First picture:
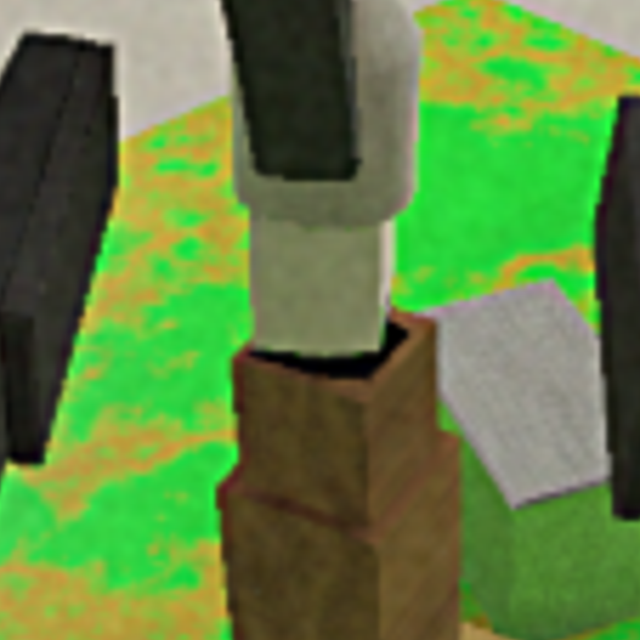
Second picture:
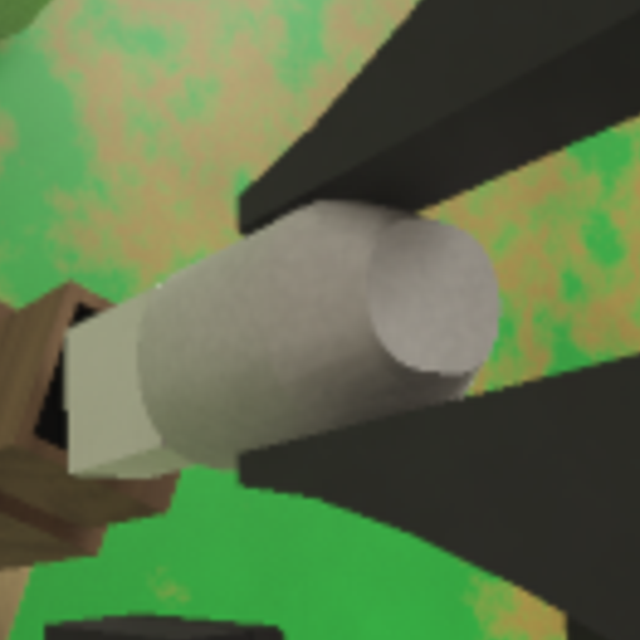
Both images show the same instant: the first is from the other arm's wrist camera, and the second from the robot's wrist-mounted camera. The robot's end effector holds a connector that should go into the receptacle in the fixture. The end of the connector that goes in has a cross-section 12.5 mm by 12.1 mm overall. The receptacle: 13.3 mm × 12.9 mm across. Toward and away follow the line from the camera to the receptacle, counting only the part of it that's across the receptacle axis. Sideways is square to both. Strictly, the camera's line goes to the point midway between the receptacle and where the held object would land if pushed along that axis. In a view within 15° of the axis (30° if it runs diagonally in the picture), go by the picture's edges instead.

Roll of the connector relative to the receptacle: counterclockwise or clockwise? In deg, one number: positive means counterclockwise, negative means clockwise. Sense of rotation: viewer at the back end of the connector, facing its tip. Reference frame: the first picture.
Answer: 20

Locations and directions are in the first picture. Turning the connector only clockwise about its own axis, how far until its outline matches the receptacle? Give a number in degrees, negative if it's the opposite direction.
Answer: 20

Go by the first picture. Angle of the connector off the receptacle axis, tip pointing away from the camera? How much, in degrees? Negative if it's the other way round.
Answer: -1

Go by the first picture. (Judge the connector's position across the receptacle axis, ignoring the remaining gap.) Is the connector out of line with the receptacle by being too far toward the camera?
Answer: Yes

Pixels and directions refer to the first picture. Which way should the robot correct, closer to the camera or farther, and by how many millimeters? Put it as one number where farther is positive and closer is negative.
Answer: +1 mm
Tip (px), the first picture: (324, 321)
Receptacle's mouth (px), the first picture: (334, 338)
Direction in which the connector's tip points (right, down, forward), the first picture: [-0.03, 0.83, 0.56]
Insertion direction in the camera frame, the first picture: [0.01, 0.82, 0.57]
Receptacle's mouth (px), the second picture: (119, 398)
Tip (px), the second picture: (130, 408)
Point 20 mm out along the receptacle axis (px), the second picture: (239, 353)
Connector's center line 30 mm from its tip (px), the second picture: (353, 326)
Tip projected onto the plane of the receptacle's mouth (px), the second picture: (112, 415)
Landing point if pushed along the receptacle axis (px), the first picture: (325, 347)

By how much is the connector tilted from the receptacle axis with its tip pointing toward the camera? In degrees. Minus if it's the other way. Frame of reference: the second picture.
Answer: 3

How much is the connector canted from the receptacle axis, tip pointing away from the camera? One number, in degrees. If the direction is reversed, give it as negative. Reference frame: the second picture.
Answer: -3
